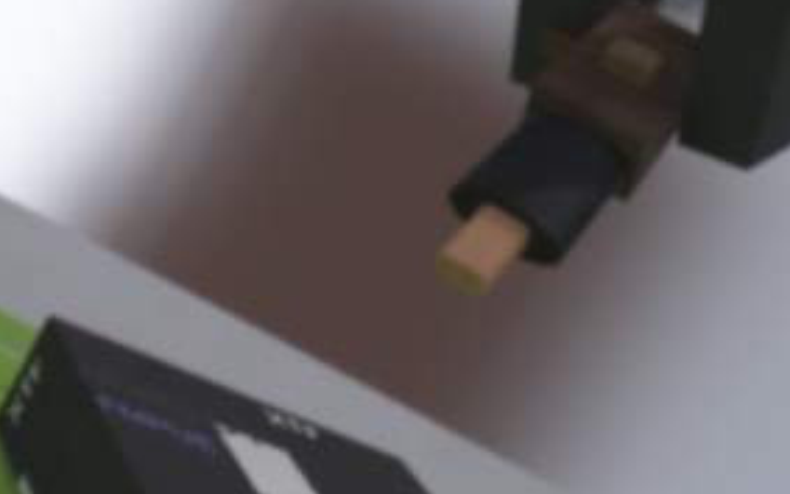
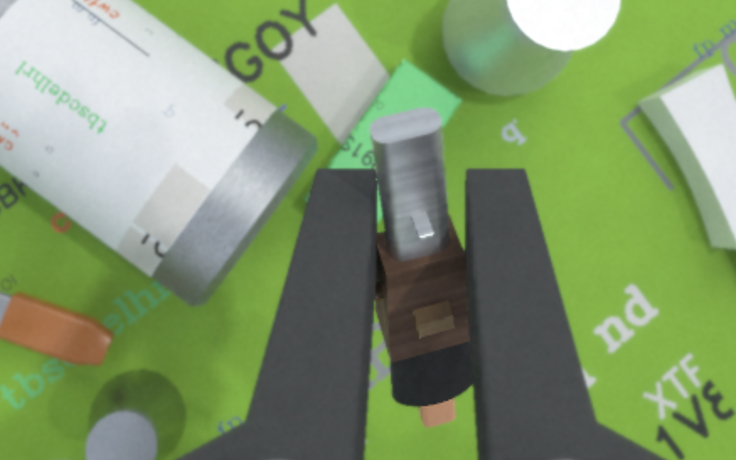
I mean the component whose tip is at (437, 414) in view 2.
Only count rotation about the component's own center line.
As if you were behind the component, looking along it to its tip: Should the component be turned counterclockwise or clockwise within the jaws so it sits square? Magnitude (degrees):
Clockwise, 15°

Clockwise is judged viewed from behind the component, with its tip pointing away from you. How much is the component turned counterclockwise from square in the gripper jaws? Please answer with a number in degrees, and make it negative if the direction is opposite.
15
